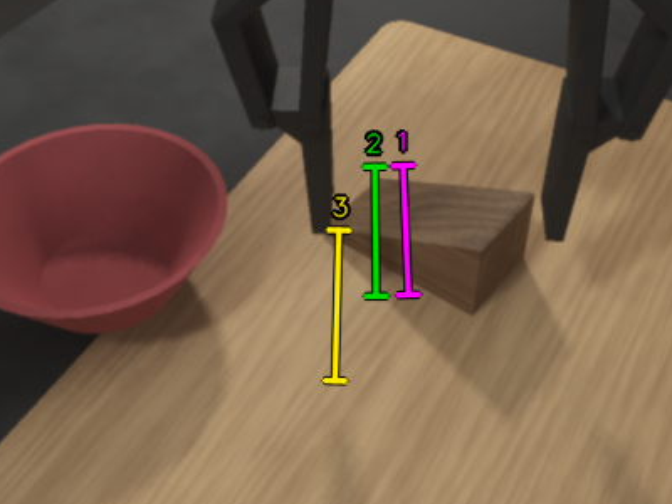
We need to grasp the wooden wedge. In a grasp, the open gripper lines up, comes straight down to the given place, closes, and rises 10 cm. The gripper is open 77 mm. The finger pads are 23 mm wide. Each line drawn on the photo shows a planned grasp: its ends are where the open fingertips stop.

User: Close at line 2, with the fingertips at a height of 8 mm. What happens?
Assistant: It slips out of the fingers as they lift.
